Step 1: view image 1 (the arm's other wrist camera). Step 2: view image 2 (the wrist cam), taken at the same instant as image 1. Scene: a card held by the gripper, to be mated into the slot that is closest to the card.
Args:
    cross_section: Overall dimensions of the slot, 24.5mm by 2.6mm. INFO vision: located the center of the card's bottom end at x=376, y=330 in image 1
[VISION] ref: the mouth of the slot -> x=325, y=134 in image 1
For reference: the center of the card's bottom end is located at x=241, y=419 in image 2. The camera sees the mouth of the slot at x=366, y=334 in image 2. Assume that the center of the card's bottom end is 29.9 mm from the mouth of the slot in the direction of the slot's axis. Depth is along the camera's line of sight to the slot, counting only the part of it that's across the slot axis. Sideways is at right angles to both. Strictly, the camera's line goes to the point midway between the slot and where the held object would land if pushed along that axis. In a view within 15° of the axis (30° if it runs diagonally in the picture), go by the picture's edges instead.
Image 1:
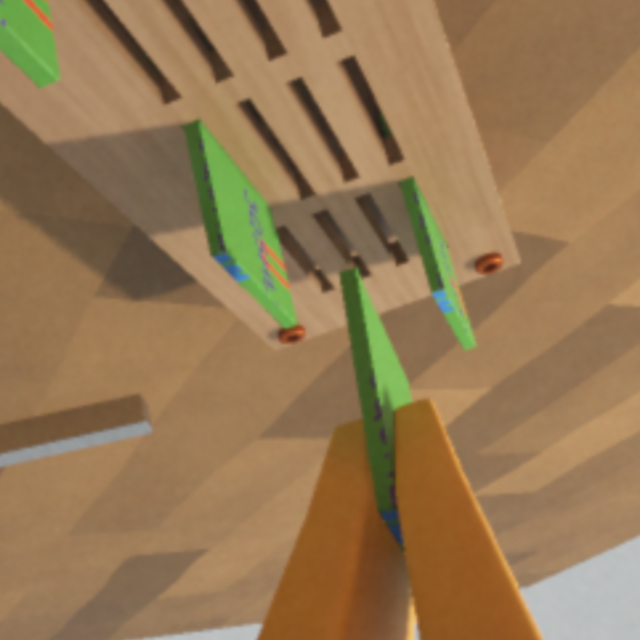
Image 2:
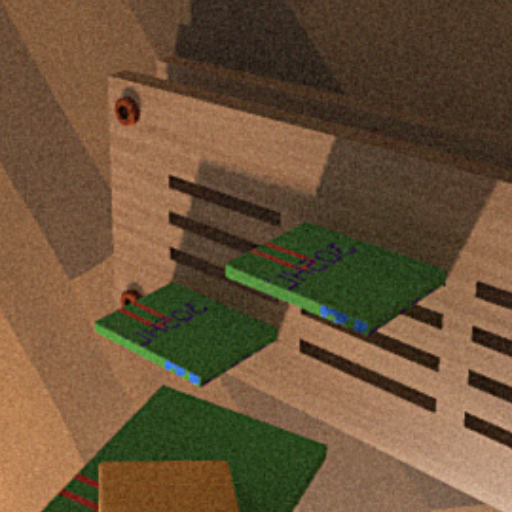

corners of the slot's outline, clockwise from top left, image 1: x=282, y=84, x=301, y=76, x=360, y=177, x=344, y=183
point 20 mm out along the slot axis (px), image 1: x=358, y=262
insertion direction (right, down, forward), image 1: [-0.23, -0.92, 0.33]
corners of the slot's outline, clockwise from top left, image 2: x=300, y=300, x=440, y=357, x=438, y=372, x=300, y=314
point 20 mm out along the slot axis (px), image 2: x=286, y=388
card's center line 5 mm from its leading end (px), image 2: x=225, y=439
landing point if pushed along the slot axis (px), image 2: x=366, y=334
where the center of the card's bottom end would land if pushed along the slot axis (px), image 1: x=324, y=134

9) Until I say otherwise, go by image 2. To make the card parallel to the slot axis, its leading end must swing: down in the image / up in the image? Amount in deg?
11 deg down

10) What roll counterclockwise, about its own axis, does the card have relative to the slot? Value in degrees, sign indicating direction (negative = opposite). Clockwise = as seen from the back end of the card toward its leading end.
-3

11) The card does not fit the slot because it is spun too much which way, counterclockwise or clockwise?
clockwise

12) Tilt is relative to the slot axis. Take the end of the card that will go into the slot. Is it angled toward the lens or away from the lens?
Away from the lens

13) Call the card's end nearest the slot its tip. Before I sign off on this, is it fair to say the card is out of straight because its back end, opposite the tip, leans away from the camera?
No
